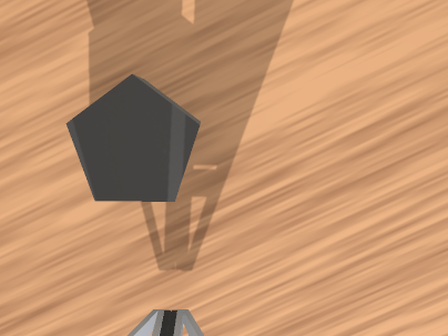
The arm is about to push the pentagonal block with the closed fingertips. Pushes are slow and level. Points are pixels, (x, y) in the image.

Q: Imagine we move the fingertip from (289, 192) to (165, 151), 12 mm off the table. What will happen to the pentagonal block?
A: It slides along with almost no turn.
